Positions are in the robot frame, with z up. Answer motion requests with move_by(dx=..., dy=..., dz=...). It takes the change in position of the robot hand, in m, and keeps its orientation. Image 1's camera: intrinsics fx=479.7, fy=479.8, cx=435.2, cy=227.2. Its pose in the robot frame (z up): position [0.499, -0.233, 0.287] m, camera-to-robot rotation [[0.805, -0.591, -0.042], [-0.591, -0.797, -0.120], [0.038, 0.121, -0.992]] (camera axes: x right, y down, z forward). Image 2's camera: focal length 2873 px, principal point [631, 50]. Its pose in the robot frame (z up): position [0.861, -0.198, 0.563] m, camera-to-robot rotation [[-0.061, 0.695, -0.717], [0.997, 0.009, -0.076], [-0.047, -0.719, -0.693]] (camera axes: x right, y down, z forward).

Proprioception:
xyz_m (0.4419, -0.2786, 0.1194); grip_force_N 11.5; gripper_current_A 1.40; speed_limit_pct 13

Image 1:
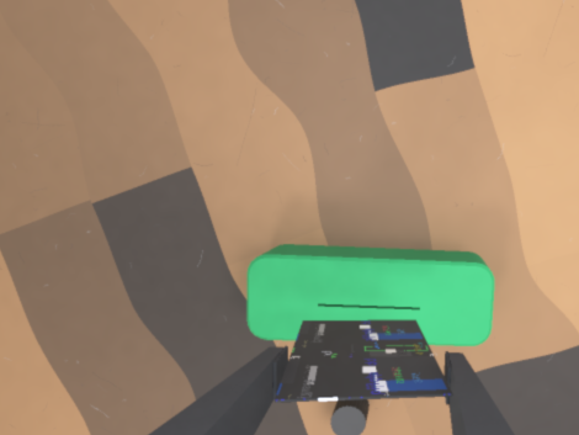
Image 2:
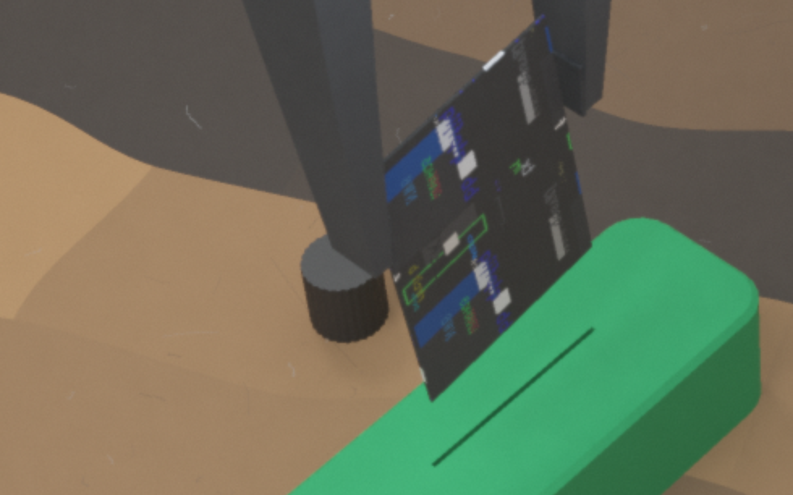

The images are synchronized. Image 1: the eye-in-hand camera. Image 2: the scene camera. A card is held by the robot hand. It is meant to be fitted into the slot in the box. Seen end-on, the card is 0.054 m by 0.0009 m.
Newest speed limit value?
13%
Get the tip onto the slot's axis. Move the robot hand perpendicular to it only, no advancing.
move_by(dx=0.0010, dy=-0.0012, dz=0.0000)
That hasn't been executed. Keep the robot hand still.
move_by(dx=0.0000, dy=0.0000, dz=0.0000)
